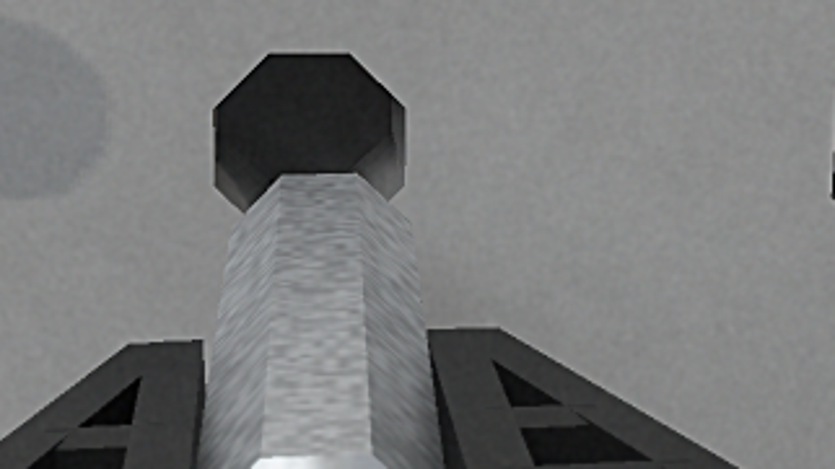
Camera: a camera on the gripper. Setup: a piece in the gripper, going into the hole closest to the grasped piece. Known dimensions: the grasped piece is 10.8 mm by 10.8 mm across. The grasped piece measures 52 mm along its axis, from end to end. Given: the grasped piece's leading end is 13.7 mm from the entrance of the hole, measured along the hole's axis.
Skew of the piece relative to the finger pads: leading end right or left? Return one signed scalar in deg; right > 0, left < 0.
2

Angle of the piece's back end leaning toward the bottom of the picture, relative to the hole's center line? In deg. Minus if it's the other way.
-1

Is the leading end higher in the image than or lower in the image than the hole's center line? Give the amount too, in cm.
Lower, 0.4 cm

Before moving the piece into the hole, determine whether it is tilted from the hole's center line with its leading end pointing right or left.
Right

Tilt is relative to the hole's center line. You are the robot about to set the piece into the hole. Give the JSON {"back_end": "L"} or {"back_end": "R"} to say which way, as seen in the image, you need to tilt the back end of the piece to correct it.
{"back_end": "R"}

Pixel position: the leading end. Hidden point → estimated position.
[322, 259]

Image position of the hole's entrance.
[309, 147]

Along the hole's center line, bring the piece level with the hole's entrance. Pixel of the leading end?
[316, 202]

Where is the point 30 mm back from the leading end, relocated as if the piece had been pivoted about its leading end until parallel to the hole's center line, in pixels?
[339, 426]

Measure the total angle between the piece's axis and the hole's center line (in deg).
2 degrees
